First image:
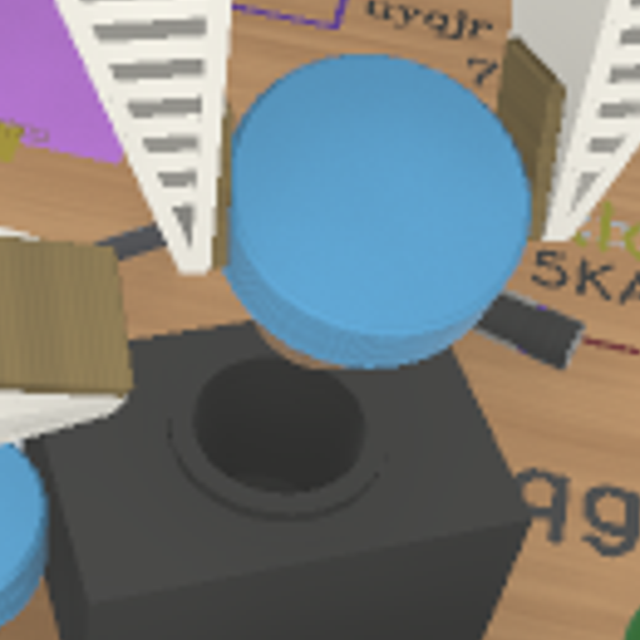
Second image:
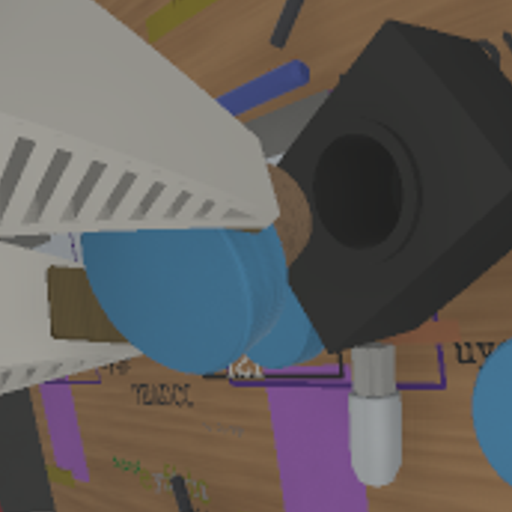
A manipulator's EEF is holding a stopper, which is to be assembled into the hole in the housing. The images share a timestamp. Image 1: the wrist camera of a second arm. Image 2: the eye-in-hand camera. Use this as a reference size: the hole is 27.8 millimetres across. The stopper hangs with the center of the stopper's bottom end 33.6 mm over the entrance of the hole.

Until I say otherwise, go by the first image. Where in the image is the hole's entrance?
(279, 423)
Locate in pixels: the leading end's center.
(324, 297)
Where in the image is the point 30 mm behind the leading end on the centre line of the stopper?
(373, 201)
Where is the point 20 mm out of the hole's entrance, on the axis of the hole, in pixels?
(295, 339)
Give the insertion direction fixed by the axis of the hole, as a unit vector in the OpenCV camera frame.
[-0.05, 0.60, 0.80]
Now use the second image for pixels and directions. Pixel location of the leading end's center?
(264, 211)
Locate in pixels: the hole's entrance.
(355, 191)
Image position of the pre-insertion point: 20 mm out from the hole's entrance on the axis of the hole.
(297, 195)
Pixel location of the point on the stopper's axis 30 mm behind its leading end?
(170, 272)
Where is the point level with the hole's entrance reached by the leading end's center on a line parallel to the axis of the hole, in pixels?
(368, 202)
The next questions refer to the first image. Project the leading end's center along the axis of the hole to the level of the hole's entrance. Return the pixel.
(294, 442)
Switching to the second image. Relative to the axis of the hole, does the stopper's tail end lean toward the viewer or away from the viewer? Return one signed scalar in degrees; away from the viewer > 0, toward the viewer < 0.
-10
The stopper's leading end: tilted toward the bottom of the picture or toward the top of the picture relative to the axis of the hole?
Up
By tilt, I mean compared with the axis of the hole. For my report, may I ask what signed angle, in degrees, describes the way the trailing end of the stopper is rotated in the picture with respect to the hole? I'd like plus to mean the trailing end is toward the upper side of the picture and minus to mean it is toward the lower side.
-17°
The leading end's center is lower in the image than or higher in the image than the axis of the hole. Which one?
Lower
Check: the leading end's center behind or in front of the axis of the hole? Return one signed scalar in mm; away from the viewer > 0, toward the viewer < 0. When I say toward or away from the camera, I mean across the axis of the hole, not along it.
-3.5
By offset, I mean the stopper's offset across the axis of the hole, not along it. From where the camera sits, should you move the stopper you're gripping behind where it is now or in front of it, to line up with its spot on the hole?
Behind
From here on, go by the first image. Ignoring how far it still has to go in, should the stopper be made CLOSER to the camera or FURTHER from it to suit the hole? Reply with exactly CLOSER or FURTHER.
FURTHER
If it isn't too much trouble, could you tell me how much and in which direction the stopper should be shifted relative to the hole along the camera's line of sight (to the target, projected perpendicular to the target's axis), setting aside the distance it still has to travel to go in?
3.3 mm away from the camera
